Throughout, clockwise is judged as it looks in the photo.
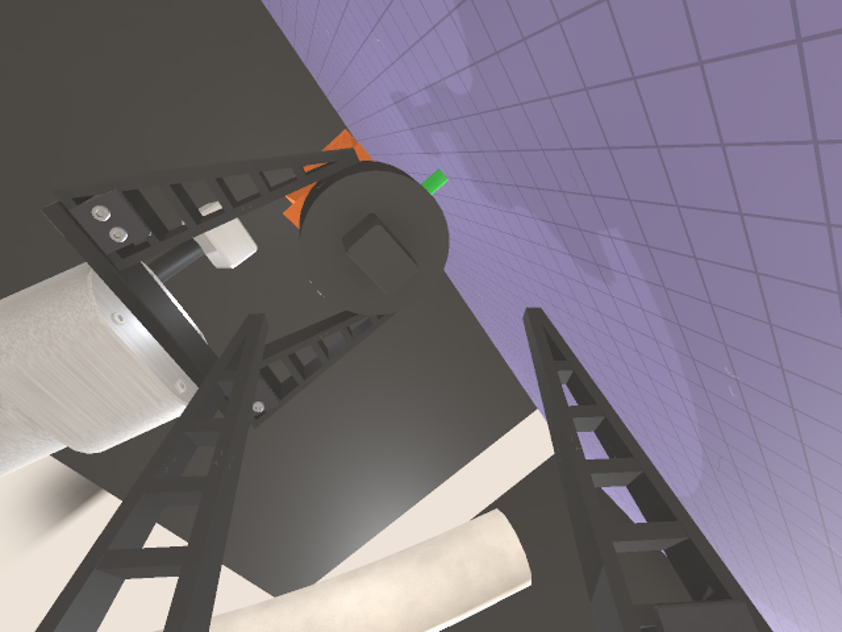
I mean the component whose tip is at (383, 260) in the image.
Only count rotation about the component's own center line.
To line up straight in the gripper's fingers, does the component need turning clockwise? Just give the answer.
Yes

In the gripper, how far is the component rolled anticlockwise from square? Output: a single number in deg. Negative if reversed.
17.6
